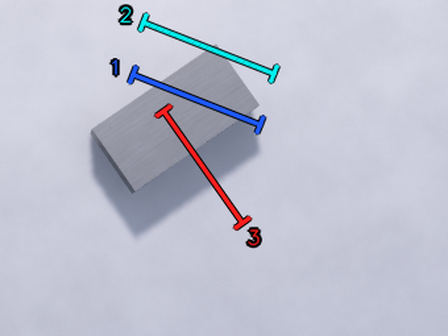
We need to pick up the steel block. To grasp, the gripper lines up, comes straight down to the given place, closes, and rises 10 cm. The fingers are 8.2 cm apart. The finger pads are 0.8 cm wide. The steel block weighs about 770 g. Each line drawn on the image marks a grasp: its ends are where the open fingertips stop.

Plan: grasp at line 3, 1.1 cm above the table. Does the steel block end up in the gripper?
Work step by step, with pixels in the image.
Open fingertips: [163, 111] and [242, 223]
Way in: a finger hits the steel block at [159, 109].
Answer: No
